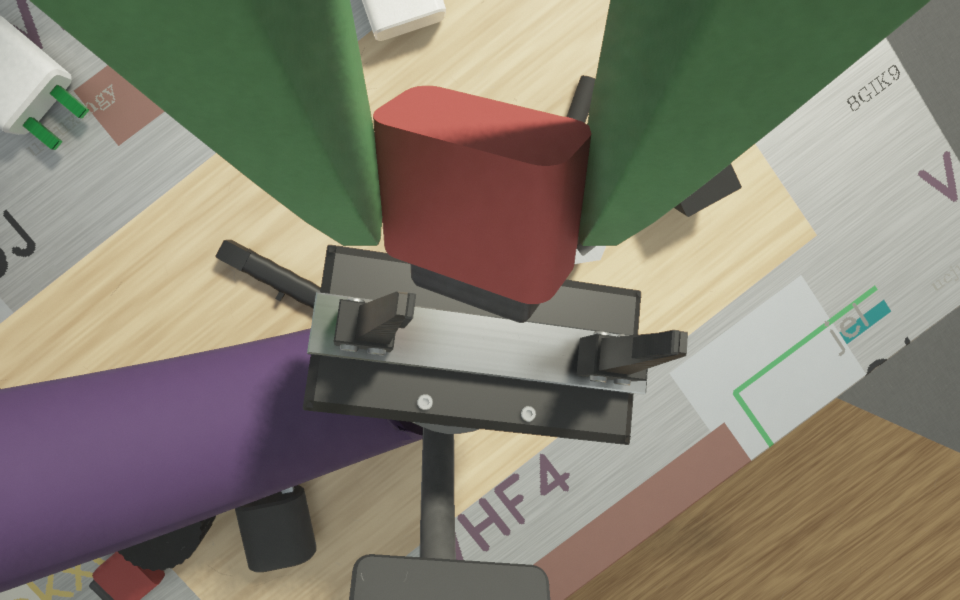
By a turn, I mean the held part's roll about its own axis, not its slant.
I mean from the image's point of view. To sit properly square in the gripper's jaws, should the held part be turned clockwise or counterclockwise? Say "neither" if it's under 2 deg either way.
counterclockwise

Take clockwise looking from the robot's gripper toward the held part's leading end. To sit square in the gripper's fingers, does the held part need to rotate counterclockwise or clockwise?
counterclockwise
